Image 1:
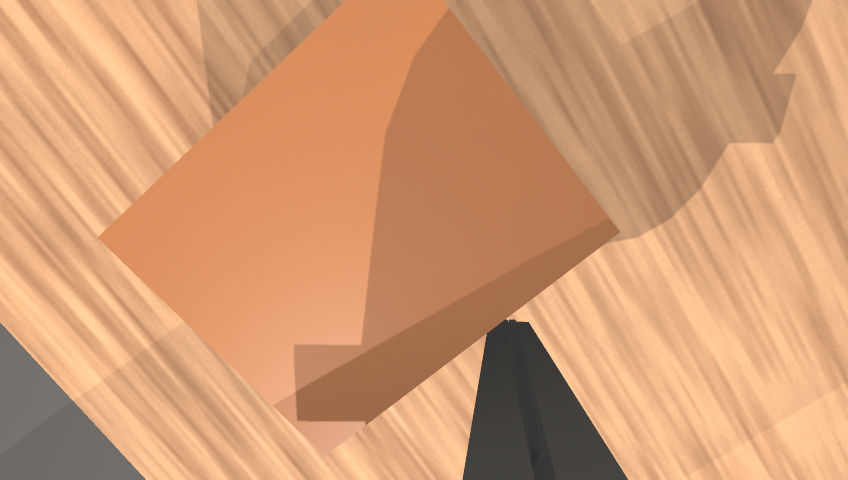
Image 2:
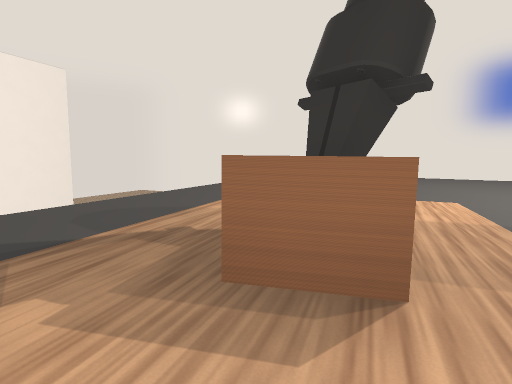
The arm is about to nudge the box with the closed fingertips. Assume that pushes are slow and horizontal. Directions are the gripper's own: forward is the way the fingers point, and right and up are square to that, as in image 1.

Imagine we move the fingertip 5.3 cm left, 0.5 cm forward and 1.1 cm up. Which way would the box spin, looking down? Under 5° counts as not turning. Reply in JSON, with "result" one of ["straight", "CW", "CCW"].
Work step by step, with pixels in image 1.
The push goes from [505, 333] to [312, 291].
In image 1, it goes mostly left.
The center of mass is at [373, 209]. Projected to the push's height, it's at [378, 201].
The push's line passes below the center of mass.
Pushing left, below the center of mass, turns it clockwise.
Answer: {"result": "CW"}

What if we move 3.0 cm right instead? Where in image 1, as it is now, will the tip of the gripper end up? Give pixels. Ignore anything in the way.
[611, 334]

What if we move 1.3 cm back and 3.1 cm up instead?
[529, 286]

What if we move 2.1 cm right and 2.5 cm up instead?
[601, 266]

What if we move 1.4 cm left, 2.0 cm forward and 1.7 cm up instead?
[455, 240]

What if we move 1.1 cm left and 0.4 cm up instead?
[465, 324]
